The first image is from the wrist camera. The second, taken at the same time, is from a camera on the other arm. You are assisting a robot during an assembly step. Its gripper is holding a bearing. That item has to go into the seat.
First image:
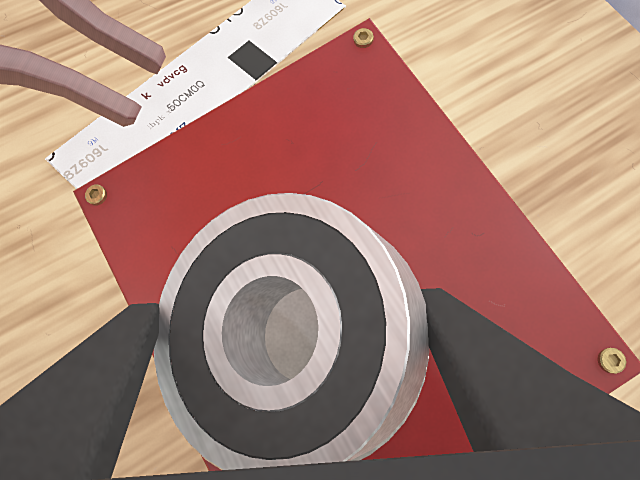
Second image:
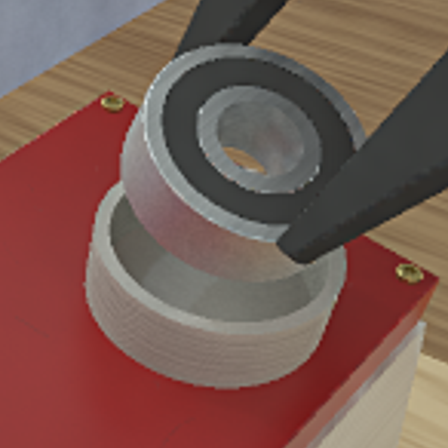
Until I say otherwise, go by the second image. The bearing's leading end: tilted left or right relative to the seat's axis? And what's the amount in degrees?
12° left
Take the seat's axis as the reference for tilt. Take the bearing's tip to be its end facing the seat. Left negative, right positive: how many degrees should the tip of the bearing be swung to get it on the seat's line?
12°
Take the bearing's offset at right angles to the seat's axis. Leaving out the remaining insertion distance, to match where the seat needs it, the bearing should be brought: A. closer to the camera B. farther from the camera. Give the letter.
A
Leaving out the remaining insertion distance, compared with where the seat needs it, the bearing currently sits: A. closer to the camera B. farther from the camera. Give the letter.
B
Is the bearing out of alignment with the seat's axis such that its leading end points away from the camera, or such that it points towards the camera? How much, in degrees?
12° away
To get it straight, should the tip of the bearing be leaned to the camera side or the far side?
Lean it 12° to the camera side.
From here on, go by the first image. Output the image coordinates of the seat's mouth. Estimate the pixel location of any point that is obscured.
(302, 339)
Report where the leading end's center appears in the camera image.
(306, 334)
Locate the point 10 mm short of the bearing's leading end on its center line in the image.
(282, 331)
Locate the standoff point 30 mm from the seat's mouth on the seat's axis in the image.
(277, 321)
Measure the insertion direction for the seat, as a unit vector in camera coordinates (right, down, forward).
[0.10, 0.28, 0.96]
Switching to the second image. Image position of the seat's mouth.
(219, 240)
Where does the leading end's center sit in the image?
(230, 182)
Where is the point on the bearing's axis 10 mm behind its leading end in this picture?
(249, 153)
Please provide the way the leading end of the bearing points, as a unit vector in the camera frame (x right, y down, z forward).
[-0.19, 0.47, 0.86]
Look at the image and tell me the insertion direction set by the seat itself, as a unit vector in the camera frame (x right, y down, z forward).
[-0.07, 0.69, 0.72]
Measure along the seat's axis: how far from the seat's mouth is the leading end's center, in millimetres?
13.6 mm
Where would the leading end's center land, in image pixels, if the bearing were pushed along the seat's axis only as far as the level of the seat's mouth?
(216, 232)
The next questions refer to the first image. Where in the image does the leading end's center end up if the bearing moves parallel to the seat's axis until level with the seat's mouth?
(314, 341)
